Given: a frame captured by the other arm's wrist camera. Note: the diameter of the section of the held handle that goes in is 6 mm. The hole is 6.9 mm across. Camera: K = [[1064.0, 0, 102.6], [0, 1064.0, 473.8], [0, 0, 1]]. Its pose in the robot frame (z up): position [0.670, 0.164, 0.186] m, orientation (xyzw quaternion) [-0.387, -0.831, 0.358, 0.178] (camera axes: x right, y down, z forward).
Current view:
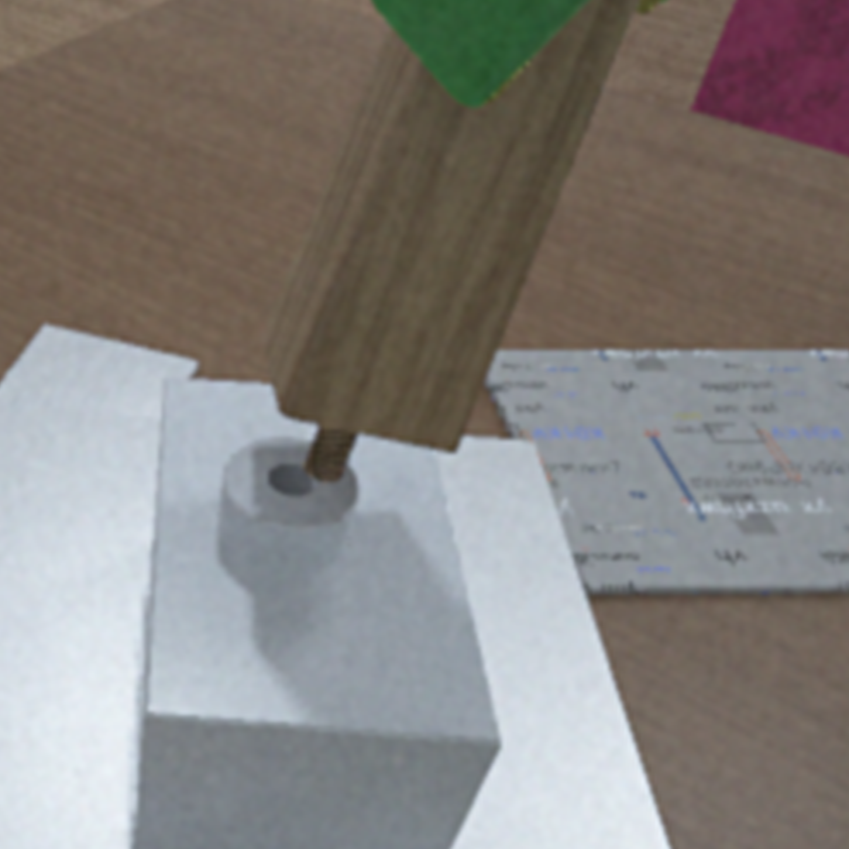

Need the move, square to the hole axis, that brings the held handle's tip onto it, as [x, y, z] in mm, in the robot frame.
[3.3, -2.8, 0.0]

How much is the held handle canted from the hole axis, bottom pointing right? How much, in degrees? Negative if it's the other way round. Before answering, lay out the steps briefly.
Bottom at (321, 472)
30 mm back along its center line: (399, 280)
If it were straight, that would be at (359, 294)
The difference has a component of 37.2 px right
At about 8.16 px/mm, that's 37.2 / 8.16 = 4.6 mm
Its upper end leans asin(4.6 / 30) = 9° that way, so its bottom points left
Final answer: -9

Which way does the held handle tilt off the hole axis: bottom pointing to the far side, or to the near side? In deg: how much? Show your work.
If it were straight, the held handle would be seen about 49° from end-on
It's seen about 61° from end-on
Its upper end leans 61 - 49 = 12° to the far side, so its bottom points to the near side
Final answer: Near side, 12°

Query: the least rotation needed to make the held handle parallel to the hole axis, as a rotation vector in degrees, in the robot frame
[3, 15, 0]

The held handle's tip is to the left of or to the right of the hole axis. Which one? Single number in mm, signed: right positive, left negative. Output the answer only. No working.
+3.9

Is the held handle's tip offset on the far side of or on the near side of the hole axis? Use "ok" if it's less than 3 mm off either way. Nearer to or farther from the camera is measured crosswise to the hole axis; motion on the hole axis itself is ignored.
ok

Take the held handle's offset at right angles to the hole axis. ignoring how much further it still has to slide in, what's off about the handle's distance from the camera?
it's too far

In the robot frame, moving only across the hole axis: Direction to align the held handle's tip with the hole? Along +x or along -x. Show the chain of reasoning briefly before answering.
Move right ≈ -3.9 mm, along [-0.41, 0.91, 0.00]
Move to the far side ≈ -1.8 mm, along [-0.91, -0.41, 0.00]
x: -3.9 × -0.41 + -1.8 × -0.91 = 3.2 mm
Final answer: +x

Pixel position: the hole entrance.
(291, 479)

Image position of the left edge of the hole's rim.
(267, 474)

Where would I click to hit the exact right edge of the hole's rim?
(315, 484)

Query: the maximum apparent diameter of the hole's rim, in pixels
49 px

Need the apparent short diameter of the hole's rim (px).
32 px

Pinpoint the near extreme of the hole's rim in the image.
(287, 495)

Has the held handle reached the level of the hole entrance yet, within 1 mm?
Yes

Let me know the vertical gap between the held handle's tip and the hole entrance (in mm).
0.9 mm

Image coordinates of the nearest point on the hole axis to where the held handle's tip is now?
(292, 475)
